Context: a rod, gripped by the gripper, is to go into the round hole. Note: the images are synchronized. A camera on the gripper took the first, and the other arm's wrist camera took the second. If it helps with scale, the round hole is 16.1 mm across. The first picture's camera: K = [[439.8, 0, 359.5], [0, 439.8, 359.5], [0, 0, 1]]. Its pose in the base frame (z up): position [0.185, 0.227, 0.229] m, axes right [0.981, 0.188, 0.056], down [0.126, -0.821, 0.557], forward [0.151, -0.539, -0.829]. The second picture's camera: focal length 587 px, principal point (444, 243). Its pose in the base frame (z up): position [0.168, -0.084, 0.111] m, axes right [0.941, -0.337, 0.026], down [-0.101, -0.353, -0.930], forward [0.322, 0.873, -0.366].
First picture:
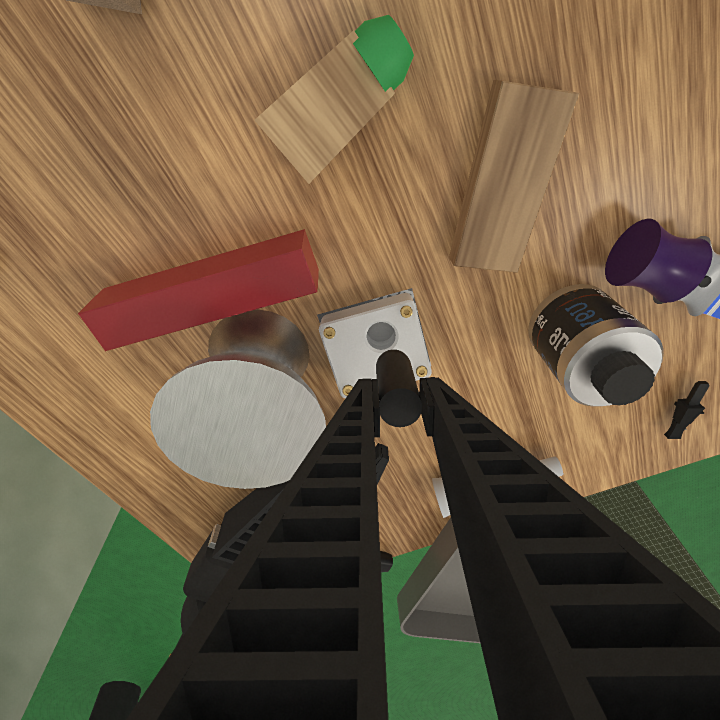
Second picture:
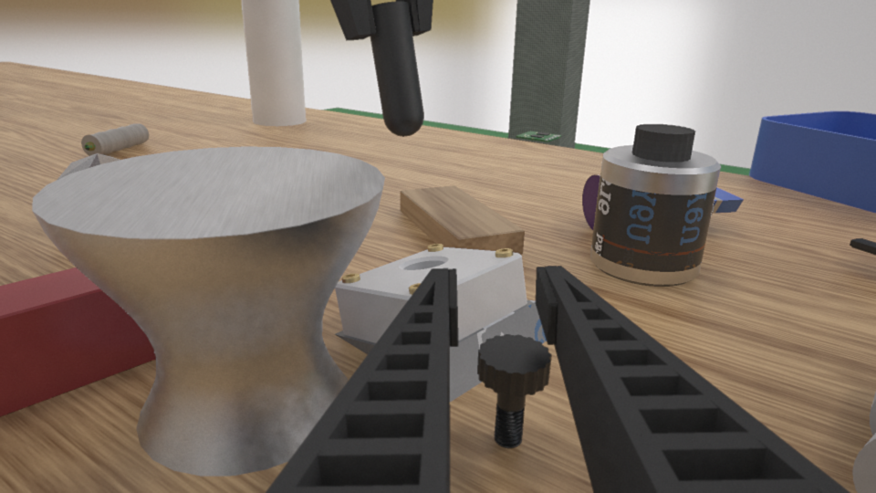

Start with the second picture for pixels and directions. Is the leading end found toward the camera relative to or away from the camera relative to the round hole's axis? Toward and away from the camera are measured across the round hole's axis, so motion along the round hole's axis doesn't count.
away
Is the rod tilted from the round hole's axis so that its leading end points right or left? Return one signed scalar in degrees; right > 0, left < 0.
0
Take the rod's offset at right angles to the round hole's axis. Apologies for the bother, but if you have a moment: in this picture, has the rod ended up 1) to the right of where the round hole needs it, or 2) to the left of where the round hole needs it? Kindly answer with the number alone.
1
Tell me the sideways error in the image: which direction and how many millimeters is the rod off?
Right, 0.9 mm
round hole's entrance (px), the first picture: (381, 336)
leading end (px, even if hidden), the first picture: (392, 360)
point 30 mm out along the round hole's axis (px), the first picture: (383, 356)
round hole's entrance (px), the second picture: (423, 262)
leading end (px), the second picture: (406, 136)
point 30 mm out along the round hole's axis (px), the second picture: (411, 184)
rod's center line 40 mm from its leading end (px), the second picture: (389, 22)
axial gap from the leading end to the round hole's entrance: 47.2 mm
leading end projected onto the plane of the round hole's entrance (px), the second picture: (425, 259)
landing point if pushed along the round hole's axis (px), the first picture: (387, 329)
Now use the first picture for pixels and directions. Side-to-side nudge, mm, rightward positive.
-3.7 mm
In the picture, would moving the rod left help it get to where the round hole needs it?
Yes
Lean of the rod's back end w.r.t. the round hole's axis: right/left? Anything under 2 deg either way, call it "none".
none
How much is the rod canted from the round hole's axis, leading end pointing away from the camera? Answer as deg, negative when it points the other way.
0
